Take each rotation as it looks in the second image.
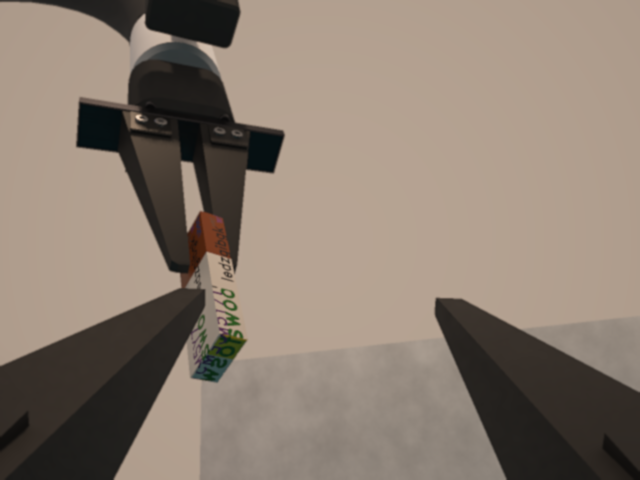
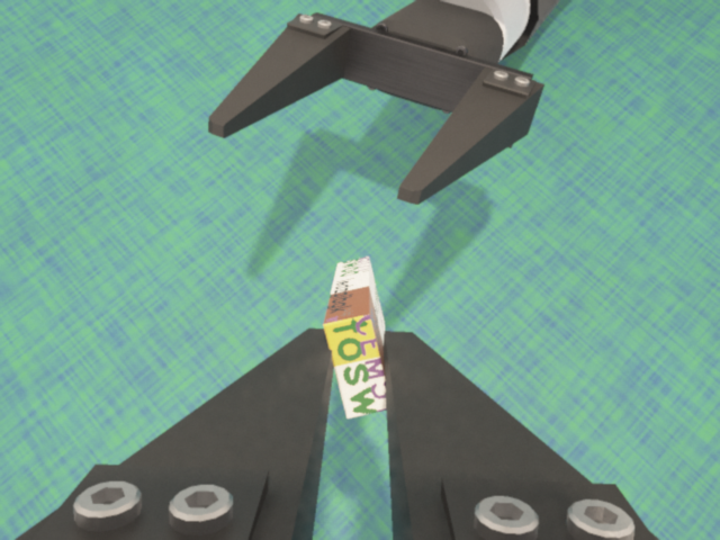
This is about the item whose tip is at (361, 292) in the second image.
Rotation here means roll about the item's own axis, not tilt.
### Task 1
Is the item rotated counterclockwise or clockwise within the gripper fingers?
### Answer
counterclockwise
